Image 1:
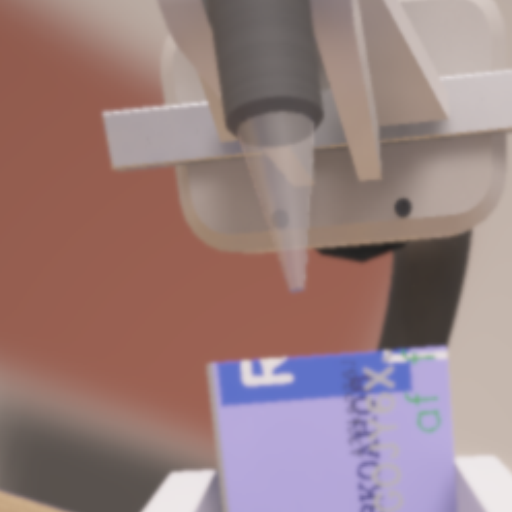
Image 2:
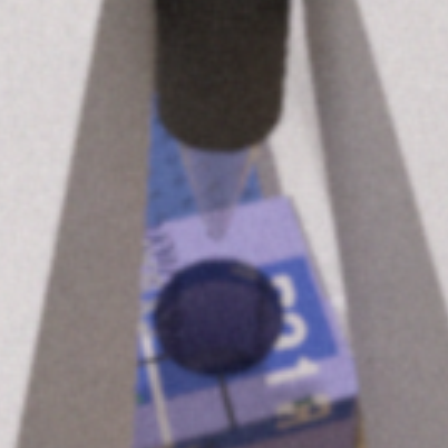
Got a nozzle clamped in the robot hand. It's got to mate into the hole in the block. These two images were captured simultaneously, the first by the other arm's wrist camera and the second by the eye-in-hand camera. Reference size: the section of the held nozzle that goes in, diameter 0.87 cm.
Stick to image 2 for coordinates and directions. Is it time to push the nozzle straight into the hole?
No. Tilt the nozzle's tail end 2° left, pivoting on its tip. Move the nozzle 3.3 mm toward the camera. Then guide it straight in.
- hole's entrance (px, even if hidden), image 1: (307, 367)
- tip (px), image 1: (297, 289)
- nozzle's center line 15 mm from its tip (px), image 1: (279, 154)
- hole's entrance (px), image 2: (218, 314)
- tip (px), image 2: (216, 234)
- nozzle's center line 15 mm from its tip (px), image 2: (218, 130)
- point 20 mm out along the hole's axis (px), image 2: (214, 187)
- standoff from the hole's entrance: 8.6 mm
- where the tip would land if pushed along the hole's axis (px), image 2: (218, 285)
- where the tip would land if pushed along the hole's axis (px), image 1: (304, 365)
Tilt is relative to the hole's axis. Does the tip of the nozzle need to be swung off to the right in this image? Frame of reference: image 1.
No.
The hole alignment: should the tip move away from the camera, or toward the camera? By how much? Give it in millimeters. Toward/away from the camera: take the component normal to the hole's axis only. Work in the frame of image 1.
away, 3.3 mm
